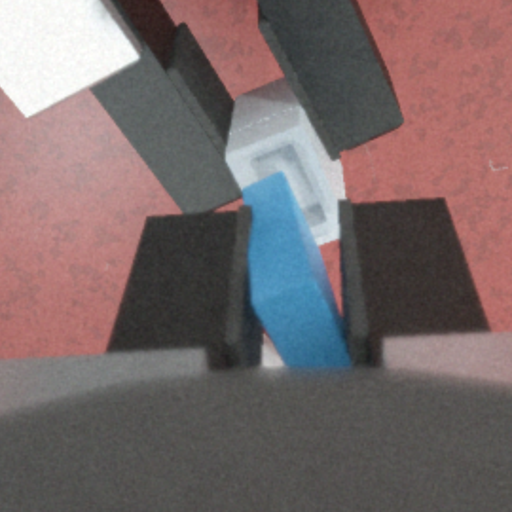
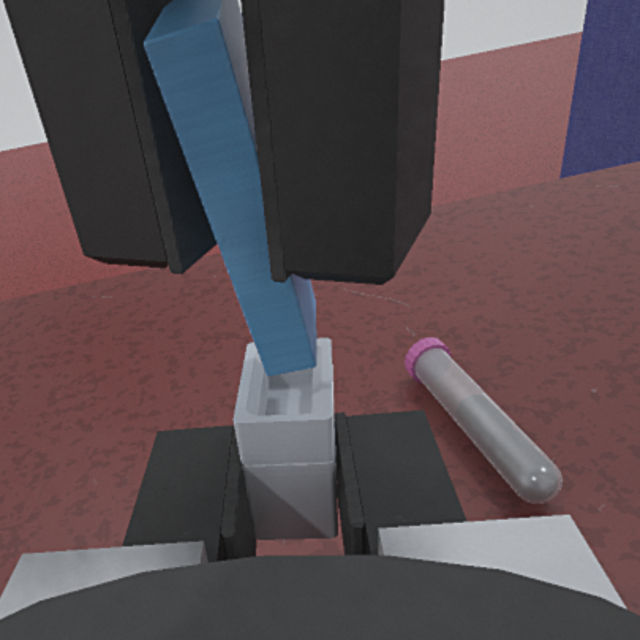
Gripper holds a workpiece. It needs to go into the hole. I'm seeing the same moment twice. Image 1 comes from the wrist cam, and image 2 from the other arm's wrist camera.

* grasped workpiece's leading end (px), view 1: (281, 220)
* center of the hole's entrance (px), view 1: (289, 196)
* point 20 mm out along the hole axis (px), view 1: (289, 257)
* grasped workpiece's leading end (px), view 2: (292, 337)
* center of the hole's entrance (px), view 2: (285, 377)
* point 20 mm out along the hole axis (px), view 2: (273, 260)
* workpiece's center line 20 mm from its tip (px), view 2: (256, 220)
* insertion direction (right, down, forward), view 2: [0.09, 0.74, 0.66]
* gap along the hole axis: 7.0 mm
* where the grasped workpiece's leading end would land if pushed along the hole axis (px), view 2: (296, 375)
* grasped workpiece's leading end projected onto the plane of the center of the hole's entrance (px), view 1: (282, 201)
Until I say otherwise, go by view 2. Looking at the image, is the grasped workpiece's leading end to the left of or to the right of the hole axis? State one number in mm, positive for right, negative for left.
1.7
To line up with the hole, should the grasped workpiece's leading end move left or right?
left
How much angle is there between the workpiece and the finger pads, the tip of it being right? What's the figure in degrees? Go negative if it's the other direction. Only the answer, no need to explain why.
6
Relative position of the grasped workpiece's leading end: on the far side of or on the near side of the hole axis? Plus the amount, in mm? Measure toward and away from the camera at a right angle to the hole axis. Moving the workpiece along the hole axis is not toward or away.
far side, 0.3 mm
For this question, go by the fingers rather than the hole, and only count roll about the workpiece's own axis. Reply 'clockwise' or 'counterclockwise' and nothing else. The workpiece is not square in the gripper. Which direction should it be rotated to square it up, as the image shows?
clockwise
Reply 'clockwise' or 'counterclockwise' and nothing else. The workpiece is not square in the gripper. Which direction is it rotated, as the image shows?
counterclockwise
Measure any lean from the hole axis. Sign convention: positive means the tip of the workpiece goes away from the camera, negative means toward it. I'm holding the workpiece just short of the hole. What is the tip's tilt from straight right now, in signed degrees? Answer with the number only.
7
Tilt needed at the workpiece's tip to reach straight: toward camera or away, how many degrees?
Toward, 7°
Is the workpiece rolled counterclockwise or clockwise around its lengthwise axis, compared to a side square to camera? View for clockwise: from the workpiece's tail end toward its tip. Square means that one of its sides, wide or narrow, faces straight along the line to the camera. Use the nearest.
clockwise
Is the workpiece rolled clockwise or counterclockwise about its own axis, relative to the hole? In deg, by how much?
0°
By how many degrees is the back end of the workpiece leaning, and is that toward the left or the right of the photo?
10°, toward the left.
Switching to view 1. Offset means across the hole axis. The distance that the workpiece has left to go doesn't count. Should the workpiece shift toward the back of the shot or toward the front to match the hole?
Toward the front
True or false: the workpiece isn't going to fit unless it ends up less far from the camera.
True
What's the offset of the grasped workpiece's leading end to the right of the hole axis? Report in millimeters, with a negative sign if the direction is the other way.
-1.4
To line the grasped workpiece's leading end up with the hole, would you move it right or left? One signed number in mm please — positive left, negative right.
-1.4
